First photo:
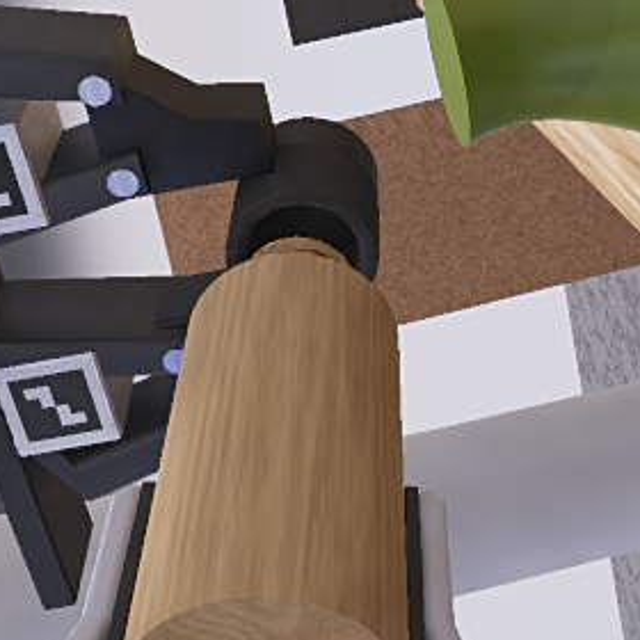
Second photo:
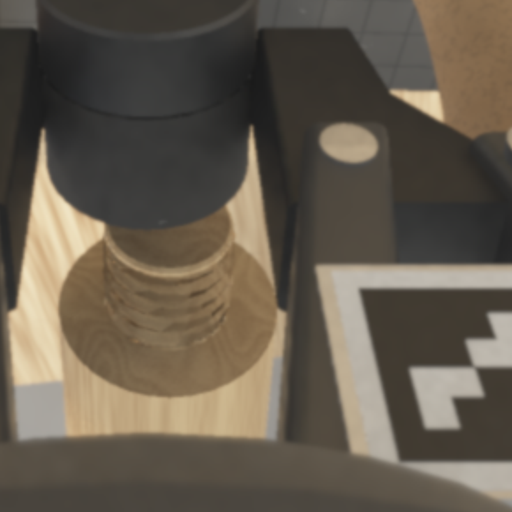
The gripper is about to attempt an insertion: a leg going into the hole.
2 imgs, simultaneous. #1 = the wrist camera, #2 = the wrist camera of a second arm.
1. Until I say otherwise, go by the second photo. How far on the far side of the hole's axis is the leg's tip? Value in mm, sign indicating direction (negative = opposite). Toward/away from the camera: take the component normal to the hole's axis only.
1
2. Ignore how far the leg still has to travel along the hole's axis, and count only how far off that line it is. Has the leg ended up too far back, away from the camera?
Yes
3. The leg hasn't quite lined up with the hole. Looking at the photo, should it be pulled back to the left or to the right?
It should be pulled back to the left.
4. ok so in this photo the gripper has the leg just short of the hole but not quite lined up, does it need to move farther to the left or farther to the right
farther to the left
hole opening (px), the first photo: (302, 258)
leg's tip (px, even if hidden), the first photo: (298, 282)
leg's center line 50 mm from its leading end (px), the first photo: (275, 559)
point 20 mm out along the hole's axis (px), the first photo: (294, 342)
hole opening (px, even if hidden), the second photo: (147, 159)
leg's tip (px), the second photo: (168, 221)
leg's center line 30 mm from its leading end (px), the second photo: (166, 388)
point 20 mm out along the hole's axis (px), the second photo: (147, 285)
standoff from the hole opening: 10 mm
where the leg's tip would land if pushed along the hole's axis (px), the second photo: (169, 155)
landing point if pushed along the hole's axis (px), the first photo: (302, 243)
